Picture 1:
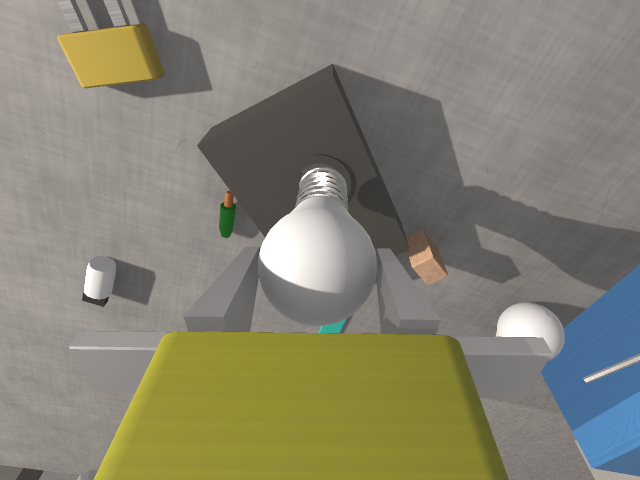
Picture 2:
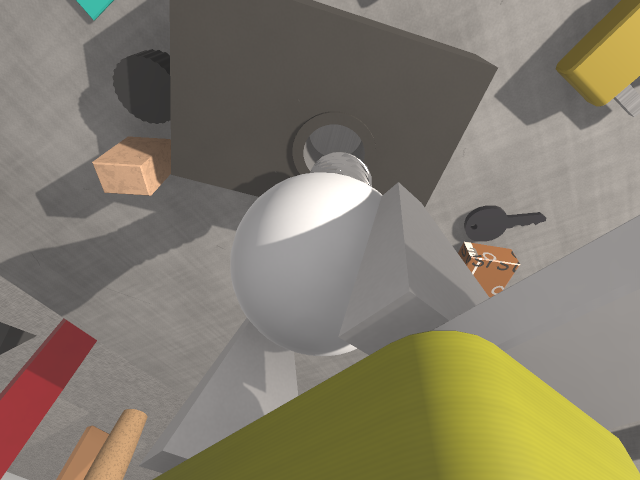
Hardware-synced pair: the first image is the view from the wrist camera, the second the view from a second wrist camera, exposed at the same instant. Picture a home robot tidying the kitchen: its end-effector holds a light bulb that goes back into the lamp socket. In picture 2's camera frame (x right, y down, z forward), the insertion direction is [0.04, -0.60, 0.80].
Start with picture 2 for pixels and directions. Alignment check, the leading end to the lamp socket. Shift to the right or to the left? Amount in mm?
3.2 mm left
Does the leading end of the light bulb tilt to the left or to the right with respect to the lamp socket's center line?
right
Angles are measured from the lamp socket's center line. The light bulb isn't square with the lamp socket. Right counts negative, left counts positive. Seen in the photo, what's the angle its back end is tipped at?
4°
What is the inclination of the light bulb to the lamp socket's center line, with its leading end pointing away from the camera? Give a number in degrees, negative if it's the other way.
5
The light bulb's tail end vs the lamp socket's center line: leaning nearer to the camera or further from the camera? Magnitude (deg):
5° nearer
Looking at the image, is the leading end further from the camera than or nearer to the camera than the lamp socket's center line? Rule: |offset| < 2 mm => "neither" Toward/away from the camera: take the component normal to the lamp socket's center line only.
further
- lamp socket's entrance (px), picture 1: (319, 184)
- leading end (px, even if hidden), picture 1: (323, 186)
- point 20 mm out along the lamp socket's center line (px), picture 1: (318, 203)
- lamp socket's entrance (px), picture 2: (334, 154)
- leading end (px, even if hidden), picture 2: (340, 181)
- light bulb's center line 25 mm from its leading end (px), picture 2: (333, 209)
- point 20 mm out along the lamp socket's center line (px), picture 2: (332, 176)
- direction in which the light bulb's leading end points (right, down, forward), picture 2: [0.11, -0.52, 0.84]
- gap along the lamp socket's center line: 13.2 mm
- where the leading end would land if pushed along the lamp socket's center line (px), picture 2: (340, 166)
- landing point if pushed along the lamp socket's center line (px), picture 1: (323, 175)
